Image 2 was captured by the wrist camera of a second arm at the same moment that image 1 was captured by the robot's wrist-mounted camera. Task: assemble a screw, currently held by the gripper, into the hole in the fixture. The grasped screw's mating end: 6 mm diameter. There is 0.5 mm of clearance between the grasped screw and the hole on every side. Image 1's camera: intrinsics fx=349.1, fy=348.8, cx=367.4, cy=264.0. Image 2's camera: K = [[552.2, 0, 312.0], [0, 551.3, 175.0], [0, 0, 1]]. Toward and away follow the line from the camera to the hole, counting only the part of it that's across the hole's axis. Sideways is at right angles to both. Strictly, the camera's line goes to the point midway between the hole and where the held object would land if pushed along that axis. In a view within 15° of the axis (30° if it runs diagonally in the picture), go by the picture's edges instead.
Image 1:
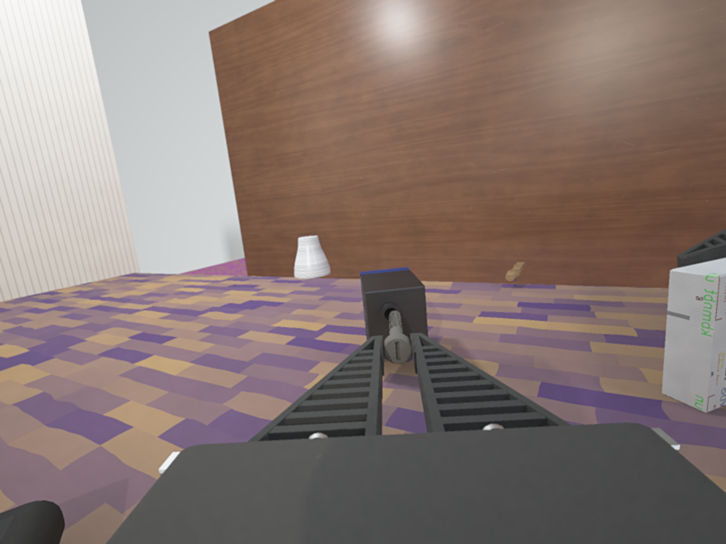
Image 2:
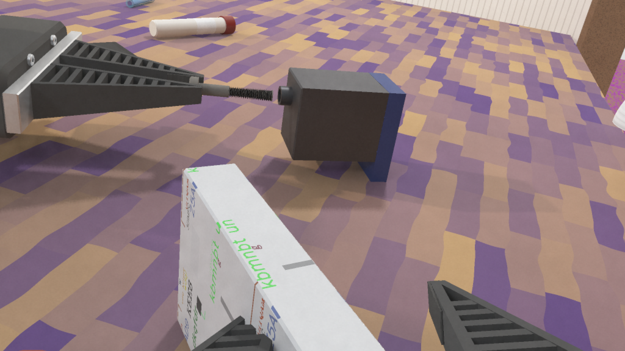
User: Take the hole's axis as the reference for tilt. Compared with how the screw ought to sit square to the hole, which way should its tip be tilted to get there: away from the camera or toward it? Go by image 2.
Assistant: Away from the camera

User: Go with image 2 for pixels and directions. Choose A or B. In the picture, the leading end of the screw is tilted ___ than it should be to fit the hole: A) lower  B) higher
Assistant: A

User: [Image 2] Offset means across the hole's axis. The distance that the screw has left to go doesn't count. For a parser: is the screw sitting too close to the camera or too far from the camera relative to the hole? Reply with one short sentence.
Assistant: It is too close to the camera.

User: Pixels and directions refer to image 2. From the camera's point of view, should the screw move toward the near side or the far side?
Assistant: Toward the far side.
